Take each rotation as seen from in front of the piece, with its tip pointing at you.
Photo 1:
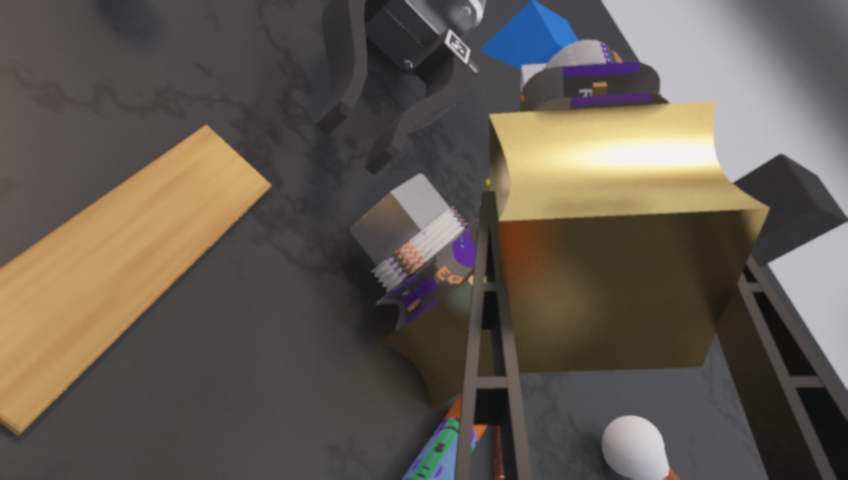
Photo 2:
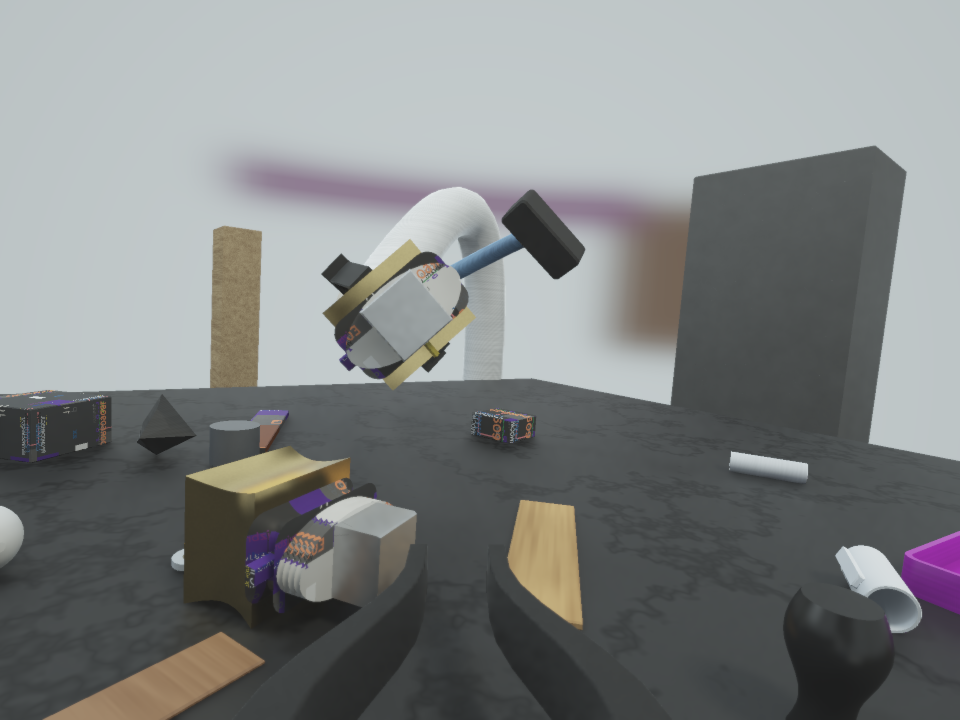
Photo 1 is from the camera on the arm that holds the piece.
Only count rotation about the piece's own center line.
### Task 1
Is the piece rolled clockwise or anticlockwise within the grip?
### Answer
clockwise
